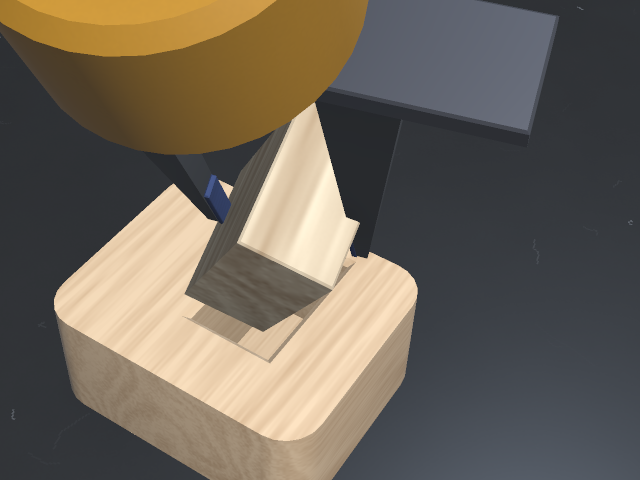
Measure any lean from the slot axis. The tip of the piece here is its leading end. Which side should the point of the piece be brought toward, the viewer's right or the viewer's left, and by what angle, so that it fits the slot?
The viewer's right, 15.1°
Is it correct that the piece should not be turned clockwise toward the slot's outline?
No
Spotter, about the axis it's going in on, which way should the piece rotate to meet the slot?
Clockwise
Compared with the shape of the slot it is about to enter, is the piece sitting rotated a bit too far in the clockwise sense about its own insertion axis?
No
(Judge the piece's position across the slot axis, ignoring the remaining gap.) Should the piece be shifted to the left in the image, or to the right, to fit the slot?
It should be shifted to the right.
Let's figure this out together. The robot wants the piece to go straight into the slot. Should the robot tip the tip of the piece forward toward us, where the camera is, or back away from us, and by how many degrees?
Forward toward us, 29.9 degrees.
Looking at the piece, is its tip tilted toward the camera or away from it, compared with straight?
away
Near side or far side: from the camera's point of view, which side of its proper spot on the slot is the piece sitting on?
Far side
